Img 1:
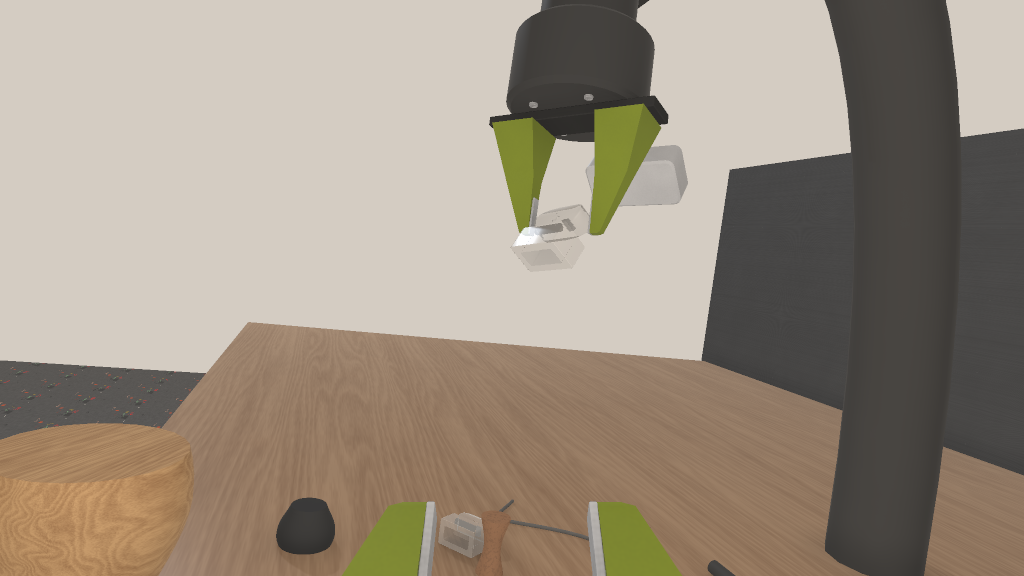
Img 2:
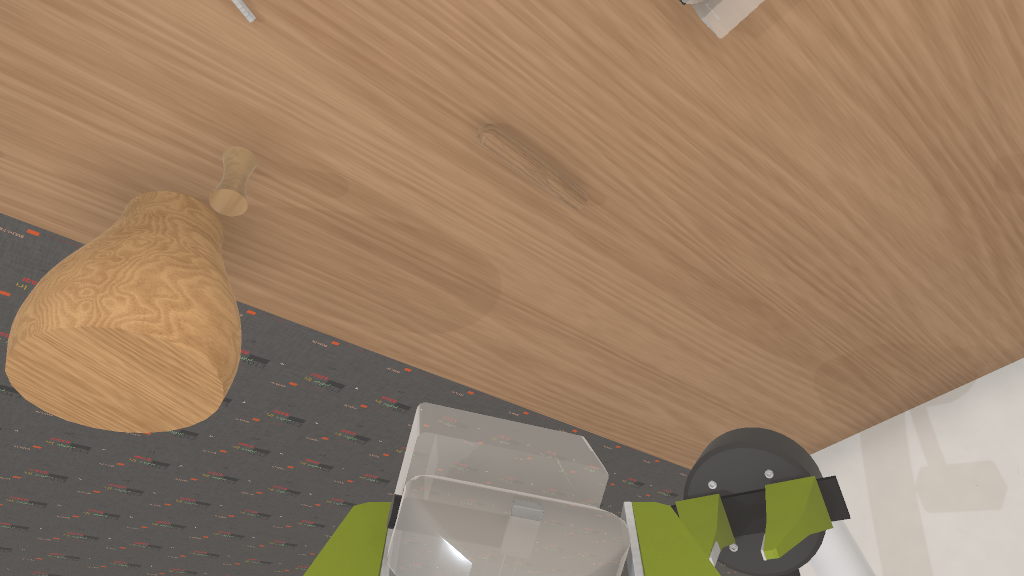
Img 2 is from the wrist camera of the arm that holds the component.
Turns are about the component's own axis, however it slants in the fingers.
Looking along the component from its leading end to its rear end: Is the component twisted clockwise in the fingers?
no
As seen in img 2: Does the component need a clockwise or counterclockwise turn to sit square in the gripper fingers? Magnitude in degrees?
15 deg counterclockwise
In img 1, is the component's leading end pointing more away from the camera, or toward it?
toward
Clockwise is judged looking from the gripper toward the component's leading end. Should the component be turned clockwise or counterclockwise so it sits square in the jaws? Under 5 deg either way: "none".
counterclockwise
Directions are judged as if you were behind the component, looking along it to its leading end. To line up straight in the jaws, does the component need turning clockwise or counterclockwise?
counterclockwise
